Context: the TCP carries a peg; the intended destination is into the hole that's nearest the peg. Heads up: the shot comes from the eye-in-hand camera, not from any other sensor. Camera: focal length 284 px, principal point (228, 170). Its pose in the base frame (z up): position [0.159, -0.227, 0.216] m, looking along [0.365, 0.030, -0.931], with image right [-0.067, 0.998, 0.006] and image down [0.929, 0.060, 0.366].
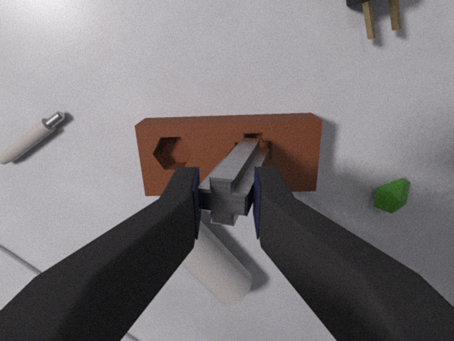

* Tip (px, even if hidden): (251, 155)
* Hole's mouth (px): (253, 151)
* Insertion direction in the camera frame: [-0.01, -0.37, 0.93]
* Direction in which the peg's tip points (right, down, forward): [0.27, -0.36, 0.90]
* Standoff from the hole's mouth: 7.3 mm
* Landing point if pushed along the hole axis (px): (250, 150)
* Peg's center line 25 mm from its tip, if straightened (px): (256, 172)
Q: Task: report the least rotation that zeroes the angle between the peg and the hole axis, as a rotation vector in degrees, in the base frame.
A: [-16, -1, 0]
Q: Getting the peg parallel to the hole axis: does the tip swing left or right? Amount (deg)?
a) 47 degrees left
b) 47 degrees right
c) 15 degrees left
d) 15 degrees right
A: c
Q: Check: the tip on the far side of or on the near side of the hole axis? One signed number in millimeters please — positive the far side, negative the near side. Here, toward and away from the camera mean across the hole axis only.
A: -0.7
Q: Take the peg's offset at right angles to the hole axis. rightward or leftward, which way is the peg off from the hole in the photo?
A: leftward
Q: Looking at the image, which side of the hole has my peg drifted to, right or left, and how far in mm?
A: Left, 1.6 mm
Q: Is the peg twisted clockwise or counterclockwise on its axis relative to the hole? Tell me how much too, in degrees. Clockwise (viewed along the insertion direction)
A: 2 degrees clockwise
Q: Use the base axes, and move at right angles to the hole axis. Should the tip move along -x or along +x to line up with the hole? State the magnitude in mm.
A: 0.1 mm +x
